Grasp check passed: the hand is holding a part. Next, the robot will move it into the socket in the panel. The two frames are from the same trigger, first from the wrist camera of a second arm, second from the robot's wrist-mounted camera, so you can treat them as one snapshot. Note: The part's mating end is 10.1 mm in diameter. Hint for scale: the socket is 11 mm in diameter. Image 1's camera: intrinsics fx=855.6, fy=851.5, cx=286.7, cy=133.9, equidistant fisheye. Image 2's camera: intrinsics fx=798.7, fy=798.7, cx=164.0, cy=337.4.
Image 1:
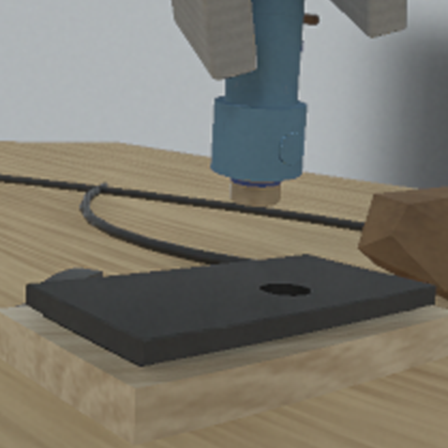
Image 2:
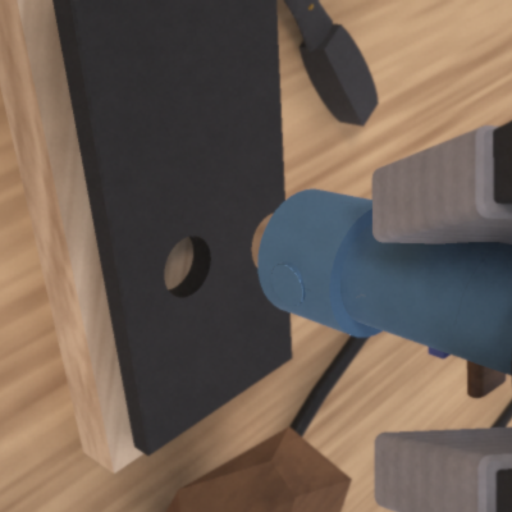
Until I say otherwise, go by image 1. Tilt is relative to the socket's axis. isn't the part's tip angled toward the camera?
no
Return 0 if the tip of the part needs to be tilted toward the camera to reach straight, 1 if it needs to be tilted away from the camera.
0
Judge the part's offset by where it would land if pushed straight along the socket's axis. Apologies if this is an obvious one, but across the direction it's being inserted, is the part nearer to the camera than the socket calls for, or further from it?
nearer
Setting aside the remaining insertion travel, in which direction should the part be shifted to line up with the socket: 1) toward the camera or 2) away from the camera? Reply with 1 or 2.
2
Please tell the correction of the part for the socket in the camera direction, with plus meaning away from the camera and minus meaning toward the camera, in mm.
+5.0 mm
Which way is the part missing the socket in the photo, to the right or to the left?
It's missing it to the left.
